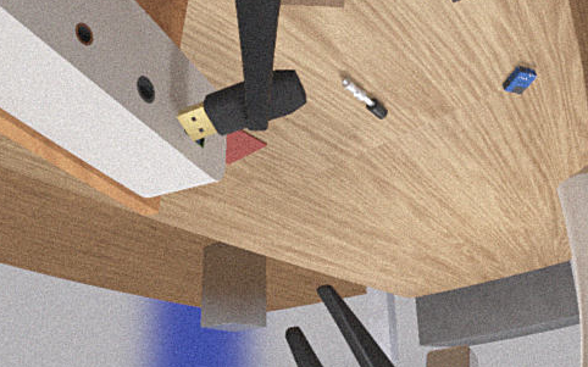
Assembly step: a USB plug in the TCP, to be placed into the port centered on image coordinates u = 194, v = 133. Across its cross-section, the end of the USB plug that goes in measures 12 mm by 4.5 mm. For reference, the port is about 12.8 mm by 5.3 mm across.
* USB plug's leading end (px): (185, 125)
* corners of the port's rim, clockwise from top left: (186, 120), (203, 136), (203, 147), (185, 131)
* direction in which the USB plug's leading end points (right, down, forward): [-0.91, 0.22, 0.36]
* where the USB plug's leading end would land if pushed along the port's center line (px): (178, 128)
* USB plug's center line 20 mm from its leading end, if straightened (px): (233, 110)

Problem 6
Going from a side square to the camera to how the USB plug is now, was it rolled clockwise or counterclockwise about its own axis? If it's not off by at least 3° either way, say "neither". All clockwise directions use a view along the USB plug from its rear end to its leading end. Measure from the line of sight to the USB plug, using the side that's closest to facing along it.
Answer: counterclockwise

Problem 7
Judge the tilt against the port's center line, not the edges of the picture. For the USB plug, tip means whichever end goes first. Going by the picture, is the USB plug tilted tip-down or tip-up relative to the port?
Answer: tip-down

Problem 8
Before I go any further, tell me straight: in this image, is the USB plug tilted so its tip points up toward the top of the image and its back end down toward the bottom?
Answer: No

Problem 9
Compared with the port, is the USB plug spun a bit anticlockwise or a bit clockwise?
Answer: clockwise

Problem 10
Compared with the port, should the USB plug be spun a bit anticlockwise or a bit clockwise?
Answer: anticlockwise

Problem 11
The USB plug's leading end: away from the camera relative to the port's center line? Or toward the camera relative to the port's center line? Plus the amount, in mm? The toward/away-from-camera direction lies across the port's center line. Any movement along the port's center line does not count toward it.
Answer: 10.6 mm toward

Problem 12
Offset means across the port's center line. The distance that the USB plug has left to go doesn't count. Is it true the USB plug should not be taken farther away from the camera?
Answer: No

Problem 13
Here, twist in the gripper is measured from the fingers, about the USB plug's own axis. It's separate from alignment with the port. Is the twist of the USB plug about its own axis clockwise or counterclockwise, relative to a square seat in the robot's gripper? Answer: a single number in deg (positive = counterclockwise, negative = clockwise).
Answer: -21
